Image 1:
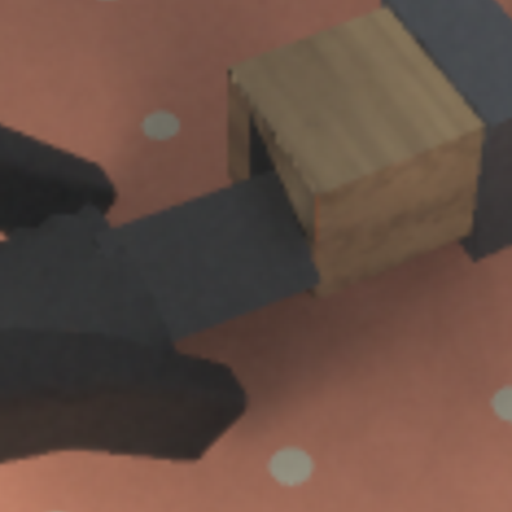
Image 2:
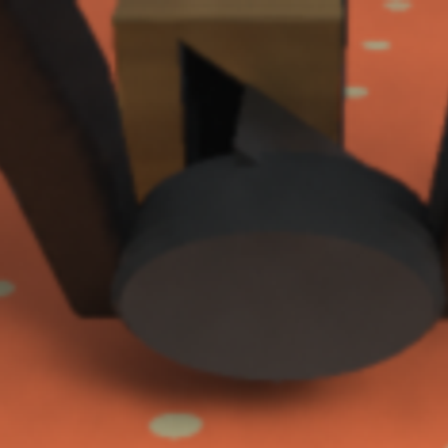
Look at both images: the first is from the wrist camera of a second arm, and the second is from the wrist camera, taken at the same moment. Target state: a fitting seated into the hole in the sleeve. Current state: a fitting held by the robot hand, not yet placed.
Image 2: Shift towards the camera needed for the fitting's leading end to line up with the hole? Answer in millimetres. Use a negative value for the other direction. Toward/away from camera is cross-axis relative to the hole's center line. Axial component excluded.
2.1
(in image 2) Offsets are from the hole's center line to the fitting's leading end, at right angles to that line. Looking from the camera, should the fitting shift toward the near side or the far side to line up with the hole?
Near side
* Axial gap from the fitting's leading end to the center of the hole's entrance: 0.4 mm
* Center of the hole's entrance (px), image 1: [269, 185]
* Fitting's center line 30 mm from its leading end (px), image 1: [75, 314]
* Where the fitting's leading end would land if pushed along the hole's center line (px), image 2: [288, 161]
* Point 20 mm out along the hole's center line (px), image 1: [130, 241]
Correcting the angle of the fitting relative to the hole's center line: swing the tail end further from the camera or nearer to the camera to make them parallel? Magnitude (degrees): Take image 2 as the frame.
Further, 1°
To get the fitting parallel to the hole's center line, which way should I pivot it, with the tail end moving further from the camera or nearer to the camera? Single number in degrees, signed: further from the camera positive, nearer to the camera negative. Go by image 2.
1
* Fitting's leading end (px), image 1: [290, 233]
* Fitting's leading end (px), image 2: [288, 163]
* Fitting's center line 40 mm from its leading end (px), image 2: [278, 292]
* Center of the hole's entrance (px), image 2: [229, 136]
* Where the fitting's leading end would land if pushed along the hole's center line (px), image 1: [293, 231]
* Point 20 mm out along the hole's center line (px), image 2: [224, 197]
